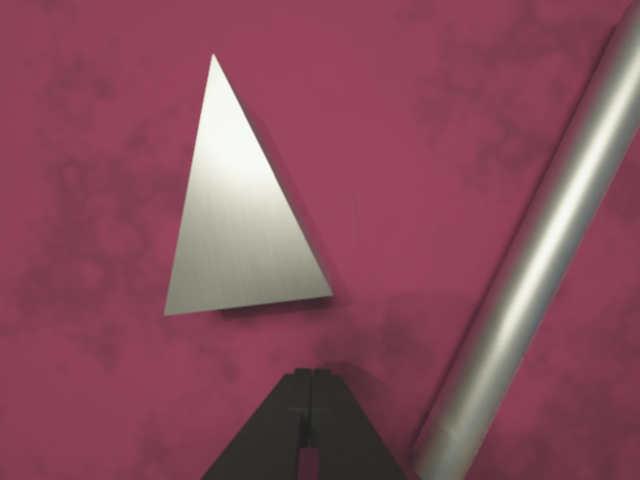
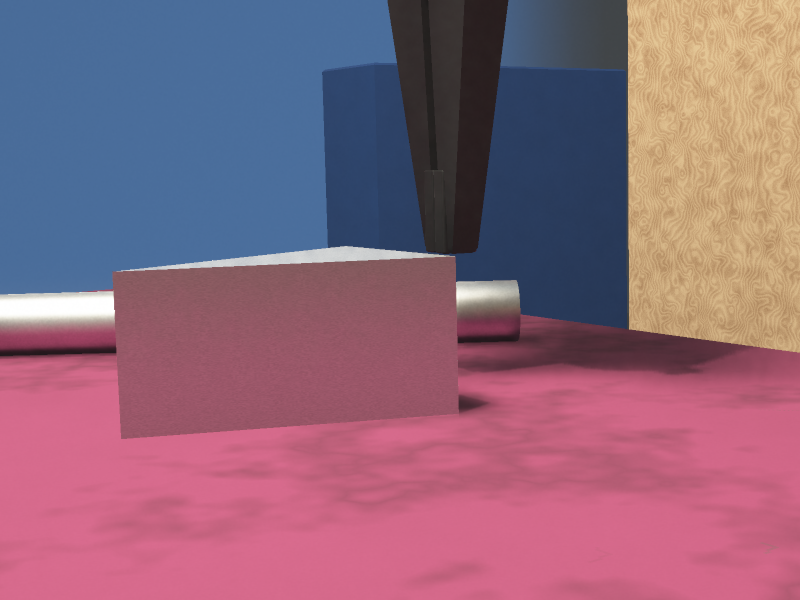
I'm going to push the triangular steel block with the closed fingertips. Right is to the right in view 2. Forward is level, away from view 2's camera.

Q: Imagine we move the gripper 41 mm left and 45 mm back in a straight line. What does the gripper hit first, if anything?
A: The triangular steel block
